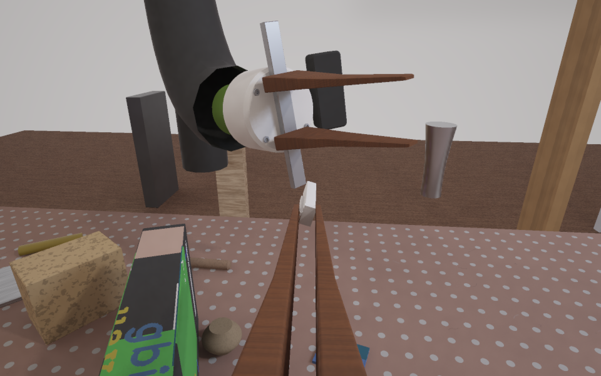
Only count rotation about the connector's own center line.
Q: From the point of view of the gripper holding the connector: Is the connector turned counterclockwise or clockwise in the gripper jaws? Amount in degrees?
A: 17° clockwise
